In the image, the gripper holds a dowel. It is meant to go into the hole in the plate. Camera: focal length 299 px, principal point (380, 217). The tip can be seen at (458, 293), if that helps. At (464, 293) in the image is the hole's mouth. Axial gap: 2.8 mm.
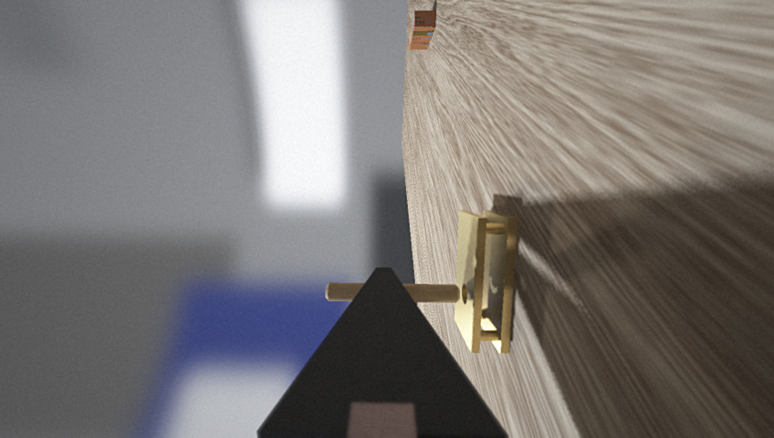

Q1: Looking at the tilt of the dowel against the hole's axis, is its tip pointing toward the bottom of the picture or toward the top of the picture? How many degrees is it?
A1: 0°
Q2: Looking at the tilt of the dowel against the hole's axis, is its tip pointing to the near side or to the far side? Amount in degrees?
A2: 0°
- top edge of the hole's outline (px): (463, 283)
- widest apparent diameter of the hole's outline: 21 px
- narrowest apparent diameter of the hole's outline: 5 px
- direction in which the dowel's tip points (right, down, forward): [1.00, 0.01, -0.01]
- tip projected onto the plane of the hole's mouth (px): (464, 293)
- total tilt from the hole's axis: 0°
